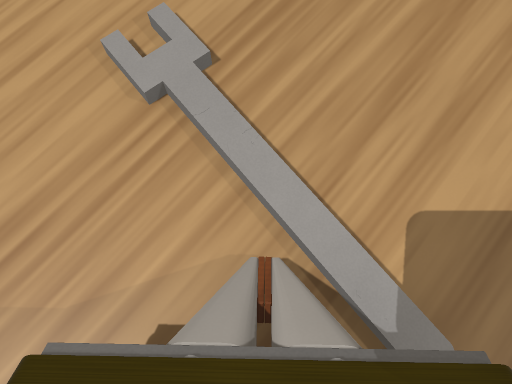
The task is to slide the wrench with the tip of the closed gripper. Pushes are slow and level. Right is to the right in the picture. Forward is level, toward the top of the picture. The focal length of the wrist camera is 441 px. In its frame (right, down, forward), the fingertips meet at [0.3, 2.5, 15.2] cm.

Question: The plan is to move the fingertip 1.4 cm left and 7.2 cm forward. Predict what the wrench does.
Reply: It slides along with almost no turn.

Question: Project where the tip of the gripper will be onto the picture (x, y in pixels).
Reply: [228, 88]

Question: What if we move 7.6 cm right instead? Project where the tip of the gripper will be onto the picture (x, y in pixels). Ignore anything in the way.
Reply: [487, 265]

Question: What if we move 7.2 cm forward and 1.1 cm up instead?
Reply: [263, 73]

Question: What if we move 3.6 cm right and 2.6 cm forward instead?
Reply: [362, 195]

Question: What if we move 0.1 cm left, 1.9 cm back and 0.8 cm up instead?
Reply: [262, 322]

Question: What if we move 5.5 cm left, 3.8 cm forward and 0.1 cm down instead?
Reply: [119, 167]
